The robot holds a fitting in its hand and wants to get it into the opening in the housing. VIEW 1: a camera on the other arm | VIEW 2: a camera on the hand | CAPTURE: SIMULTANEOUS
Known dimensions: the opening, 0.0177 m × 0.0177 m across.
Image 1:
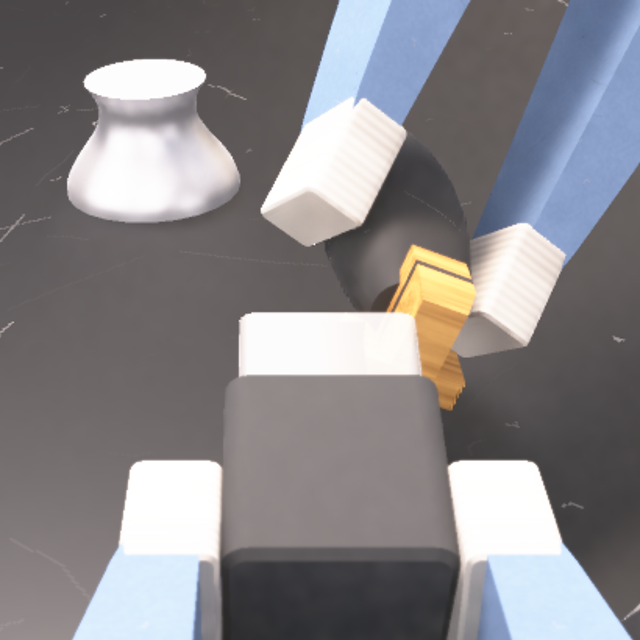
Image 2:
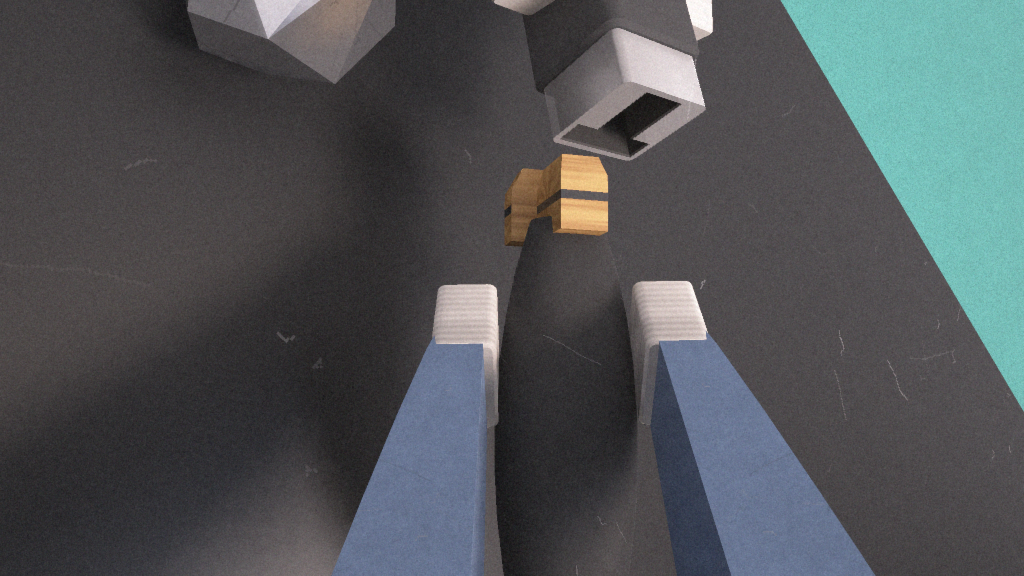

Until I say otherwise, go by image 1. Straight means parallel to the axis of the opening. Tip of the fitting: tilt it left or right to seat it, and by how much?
Left by 2°
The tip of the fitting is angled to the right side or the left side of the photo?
It is angled to the right side.
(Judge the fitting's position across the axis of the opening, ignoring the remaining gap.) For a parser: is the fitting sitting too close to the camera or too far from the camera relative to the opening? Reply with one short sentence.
It is too far from the camera.
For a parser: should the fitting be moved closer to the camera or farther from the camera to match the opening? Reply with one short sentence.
It should be moved closer to the camera.
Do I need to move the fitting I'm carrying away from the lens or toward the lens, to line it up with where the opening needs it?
I need to move it toward the lens.
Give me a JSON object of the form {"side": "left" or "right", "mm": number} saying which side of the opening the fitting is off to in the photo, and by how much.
{"side": "right", "mm": 13}
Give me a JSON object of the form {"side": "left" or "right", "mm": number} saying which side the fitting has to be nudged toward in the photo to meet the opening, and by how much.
{"side": "left", "mm": 13}
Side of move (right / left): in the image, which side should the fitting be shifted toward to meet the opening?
Left
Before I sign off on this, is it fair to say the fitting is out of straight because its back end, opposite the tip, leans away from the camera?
Yes
